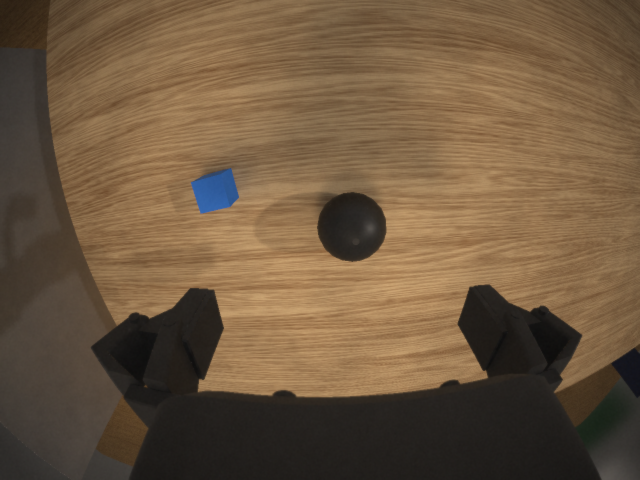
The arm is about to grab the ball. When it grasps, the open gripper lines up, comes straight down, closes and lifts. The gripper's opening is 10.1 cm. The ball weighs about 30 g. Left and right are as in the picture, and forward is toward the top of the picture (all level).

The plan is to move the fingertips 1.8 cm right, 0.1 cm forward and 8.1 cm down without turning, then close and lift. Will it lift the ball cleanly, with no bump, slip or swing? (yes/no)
yes
